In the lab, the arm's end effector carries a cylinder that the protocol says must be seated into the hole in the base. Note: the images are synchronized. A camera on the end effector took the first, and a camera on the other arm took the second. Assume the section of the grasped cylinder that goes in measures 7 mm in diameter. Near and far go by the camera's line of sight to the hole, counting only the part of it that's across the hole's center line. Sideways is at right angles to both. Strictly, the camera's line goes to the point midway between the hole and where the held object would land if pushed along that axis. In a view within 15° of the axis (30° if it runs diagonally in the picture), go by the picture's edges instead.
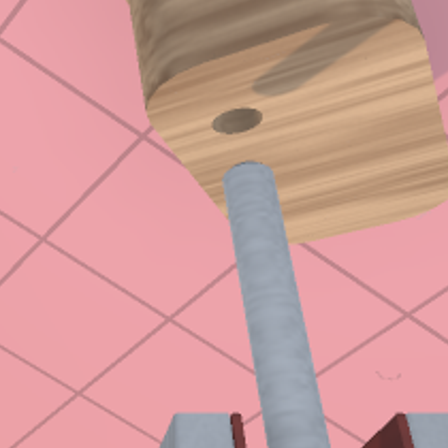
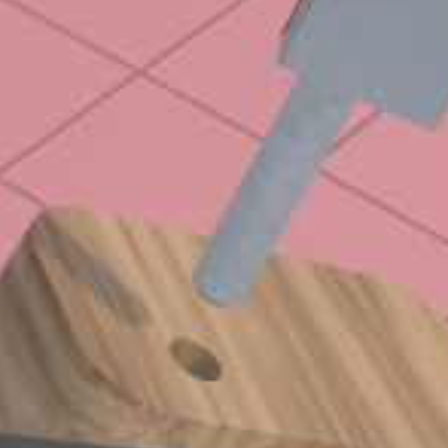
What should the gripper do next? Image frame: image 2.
Swing the cylinder's back end 6° to the right and 5° further from the camera, pivoting on its tip. Shift the cylinder 0.29 cm to the right and 0.21 cm further from the camera. Then push it straight in.
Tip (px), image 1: [246, 170]
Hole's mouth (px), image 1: [237, 121]
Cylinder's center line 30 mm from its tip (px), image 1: [284, 373]
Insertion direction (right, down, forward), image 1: [-0.05, -0.88, 0.47]
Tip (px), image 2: [214, 292]
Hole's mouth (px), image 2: [195, 359]
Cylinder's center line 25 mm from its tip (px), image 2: [306, 126]
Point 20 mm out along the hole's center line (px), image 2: [283, 239]
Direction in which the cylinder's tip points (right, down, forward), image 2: [-0.35, 0.74, 0.57]
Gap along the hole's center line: 1.01 cm
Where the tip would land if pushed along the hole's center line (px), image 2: [171, 352]
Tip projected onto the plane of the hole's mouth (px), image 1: [233, 109]
